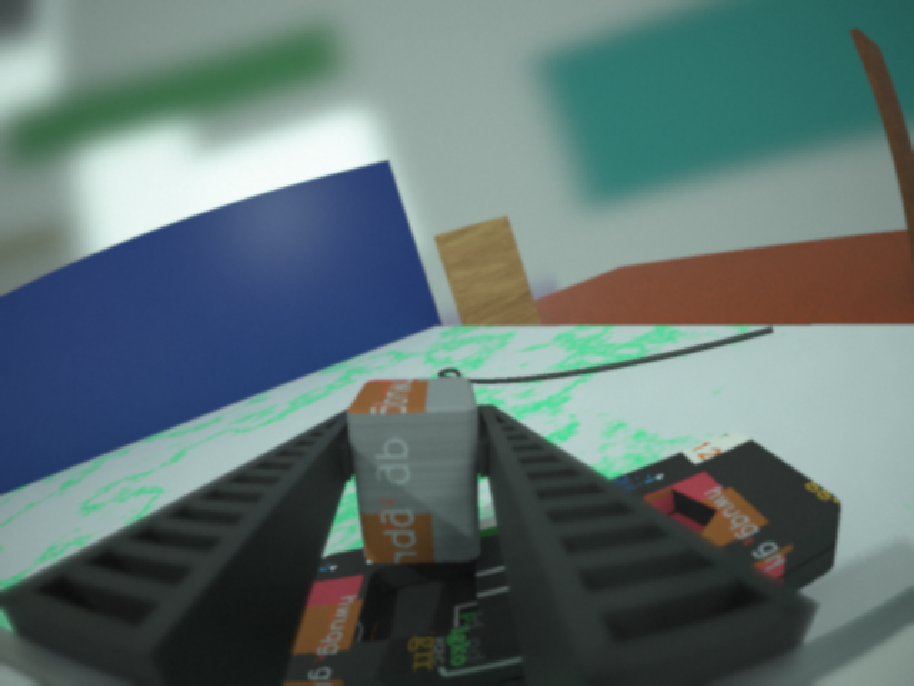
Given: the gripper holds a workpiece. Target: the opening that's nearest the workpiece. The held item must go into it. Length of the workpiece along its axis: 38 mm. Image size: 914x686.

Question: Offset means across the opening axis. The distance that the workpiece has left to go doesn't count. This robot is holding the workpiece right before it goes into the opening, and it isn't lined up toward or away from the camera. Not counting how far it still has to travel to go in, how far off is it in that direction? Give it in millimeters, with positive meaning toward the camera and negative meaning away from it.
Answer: -15 mm
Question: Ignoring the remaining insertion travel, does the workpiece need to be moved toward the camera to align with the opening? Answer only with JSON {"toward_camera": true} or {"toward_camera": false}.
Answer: {"toward_camera": true}
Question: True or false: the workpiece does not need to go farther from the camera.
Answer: True
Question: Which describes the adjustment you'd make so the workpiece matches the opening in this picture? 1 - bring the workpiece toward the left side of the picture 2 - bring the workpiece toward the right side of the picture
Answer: 1
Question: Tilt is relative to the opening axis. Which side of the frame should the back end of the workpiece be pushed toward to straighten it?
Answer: Left
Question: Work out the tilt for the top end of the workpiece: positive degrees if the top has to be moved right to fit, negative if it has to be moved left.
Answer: -15°
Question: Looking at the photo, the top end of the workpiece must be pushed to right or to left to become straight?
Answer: left
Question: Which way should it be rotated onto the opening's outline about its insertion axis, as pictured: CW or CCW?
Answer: CW
